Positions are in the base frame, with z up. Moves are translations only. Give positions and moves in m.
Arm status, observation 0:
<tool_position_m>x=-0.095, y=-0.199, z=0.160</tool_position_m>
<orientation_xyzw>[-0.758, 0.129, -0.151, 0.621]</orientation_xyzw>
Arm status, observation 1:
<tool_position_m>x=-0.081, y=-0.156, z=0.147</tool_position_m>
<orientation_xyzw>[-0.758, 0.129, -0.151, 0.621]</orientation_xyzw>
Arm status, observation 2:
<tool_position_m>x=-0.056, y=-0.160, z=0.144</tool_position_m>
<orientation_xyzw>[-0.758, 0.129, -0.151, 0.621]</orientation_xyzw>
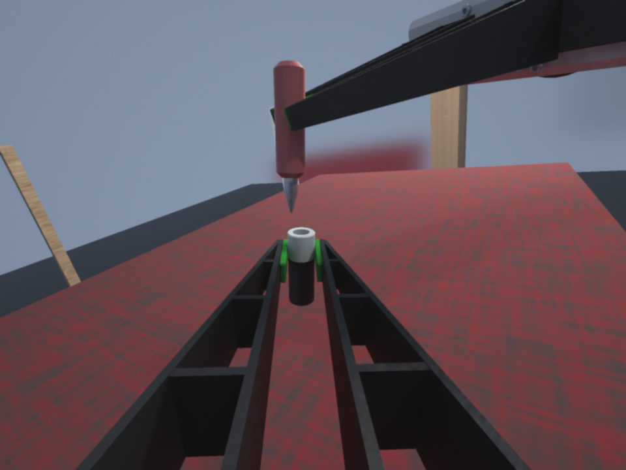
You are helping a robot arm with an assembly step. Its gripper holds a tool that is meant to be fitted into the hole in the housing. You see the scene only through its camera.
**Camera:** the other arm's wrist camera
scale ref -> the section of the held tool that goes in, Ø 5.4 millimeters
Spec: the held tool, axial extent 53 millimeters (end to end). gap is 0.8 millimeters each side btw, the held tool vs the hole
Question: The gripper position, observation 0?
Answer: x=-0.095, y=-0.199, z=0.160
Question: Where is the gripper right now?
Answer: x=-0.056, y=-0.160, z=0.144
